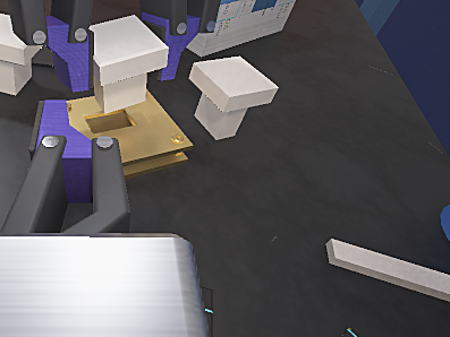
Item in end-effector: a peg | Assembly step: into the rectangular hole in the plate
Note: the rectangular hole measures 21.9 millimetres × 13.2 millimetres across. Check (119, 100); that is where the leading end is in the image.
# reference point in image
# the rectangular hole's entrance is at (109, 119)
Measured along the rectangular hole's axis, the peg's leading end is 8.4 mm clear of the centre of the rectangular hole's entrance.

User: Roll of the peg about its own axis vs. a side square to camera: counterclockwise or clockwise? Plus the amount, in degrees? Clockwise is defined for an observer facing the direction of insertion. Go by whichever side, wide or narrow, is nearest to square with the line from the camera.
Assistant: counterclockwise, 24°

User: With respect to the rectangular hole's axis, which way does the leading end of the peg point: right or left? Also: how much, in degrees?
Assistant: right, 8°

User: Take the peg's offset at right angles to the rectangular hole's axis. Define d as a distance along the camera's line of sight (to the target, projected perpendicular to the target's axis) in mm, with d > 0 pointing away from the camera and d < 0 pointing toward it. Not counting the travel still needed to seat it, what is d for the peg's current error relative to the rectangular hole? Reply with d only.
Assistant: 5.3

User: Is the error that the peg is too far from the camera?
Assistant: Yes
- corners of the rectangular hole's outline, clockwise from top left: (83, 115), (124, 107), (136, 124), (93, 132)
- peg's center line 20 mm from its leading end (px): (119, 65)

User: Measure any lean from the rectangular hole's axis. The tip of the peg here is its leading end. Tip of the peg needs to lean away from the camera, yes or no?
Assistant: No

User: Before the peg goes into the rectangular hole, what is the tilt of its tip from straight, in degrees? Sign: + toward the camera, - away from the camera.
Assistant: -5°
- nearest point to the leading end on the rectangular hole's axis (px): (111, 105)
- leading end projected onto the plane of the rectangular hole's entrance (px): (117, 114)
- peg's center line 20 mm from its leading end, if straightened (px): (126, 64)
